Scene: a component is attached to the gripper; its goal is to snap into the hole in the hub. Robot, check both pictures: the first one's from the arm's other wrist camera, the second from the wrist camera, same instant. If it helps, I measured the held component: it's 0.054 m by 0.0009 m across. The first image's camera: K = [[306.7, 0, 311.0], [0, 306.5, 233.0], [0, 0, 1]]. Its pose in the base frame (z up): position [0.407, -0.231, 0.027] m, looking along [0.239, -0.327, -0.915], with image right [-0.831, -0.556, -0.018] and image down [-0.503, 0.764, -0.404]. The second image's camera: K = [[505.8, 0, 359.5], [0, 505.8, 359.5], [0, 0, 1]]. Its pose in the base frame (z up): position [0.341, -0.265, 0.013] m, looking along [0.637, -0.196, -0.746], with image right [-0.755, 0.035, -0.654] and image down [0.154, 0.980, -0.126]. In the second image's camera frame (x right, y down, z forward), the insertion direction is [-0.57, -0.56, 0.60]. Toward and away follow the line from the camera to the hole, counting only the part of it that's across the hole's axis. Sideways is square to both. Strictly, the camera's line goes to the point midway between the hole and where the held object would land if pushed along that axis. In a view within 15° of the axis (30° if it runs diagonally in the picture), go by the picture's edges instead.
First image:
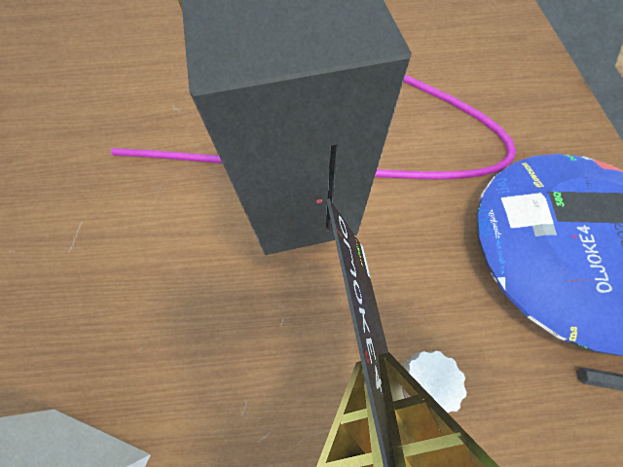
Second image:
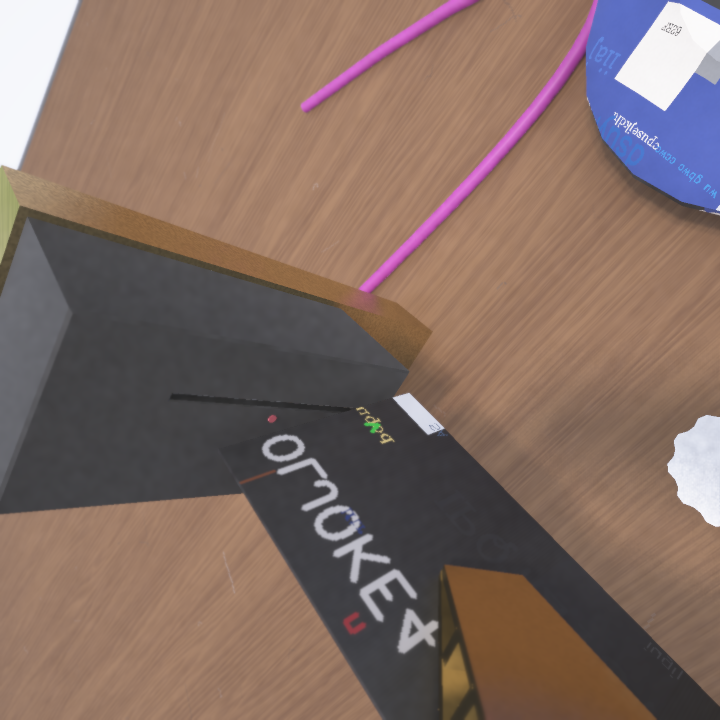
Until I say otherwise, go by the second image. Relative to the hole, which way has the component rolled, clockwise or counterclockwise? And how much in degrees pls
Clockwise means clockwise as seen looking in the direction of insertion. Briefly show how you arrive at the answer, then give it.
Across its leading end, its midline runs from (224,448) to (404,394)
Matched to the hole, that would run from (237,417) to (390,417)
So it's rolled about 18° counterclockwise
So: counterclockwise, 18 degrees

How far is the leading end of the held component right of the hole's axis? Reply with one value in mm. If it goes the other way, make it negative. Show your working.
Leading end at (327,417), hole at (279,405)
Gap along the axis ≈ 9.7 mm
Pushed straight in, it lands at (305,392)
Its miss has a component of 28.8 px right
Scale that way ≈ 4.23 px/mm
Offset = 28.8 / 4.23 = 6.8 mm
So: 6.8

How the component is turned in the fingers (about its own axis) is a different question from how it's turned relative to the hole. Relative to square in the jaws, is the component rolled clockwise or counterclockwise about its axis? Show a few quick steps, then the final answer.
Across its leading end, its midline runs from (224,448) to (404,394)
Square in the fingers, that would run from (223,451) to (405,392)
So it's rolled about 2° clockwise
So: clockwise

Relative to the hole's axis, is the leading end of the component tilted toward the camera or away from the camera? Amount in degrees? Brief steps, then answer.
Leading end at (327,417)
30 mm back along its center line: (410,518)
If it were straight, that would be at (409,514)
The difference has a component of 4.3 px away from the camera
At about 1.86 px/mm, that's 4.3 / 1.86 = 2.3 mm
Its tail end leans asin(2.3 / 30) = 4° that way, so its leading end points toward the camera
So: toward, 4 degrees

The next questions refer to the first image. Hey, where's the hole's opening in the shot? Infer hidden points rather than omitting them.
(330,198)

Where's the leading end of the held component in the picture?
(348,227)

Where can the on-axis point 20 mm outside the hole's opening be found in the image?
(345,251)

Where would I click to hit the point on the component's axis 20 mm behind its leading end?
(361,283)

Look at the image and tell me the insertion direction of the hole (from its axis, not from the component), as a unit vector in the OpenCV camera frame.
[-0.22, -0.89, 0.40]

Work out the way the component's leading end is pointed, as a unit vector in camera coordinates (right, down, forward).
[-0.17, -0.92, 0.35]

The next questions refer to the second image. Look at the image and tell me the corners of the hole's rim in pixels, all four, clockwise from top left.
(176,394), (355,408), (352,413), (173,400)

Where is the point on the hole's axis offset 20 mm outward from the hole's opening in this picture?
(324,463)

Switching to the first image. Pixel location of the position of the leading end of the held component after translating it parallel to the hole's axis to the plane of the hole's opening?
(341,204)
